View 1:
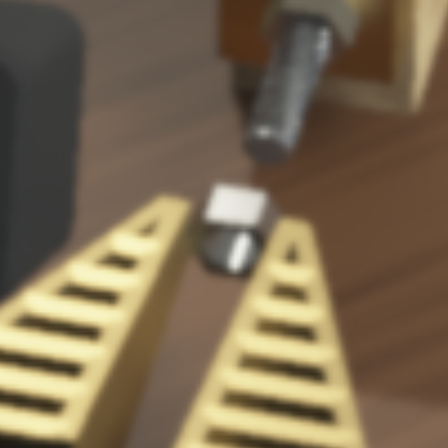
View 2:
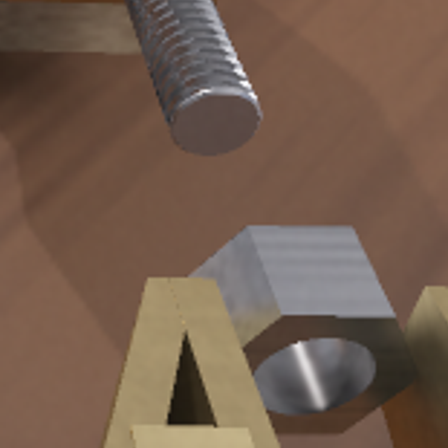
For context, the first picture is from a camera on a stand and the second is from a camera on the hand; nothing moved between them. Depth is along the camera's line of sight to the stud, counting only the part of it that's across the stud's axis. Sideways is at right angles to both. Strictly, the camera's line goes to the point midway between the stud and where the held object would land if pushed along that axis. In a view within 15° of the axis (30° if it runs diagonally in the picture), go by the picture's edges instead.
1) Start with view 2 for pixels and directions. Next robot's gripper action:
It's lined up and straight, so slide it straight on.
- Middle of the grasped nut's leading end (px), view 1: [242, 217]
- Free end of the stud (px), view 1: [266, 149]
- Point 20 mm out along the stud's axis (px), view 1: [233, 243]
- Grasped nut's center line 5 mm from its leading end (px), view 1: [234, 241]
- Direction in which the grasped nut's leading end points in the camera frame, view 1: [0.09, -0.61, 0.78]
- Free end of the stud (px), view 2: [216, 125]
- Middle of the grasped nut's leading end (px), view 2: [276, 283]
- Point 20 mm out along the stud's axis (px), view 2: [307, 359]
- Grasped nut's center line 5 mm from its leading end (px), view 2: [302, 351]
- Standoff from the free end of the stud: 14.4 mm
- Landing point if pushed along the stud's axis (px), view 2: [215, 125]
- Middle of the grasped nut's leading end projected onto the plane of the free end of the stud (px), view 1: [265, 150]
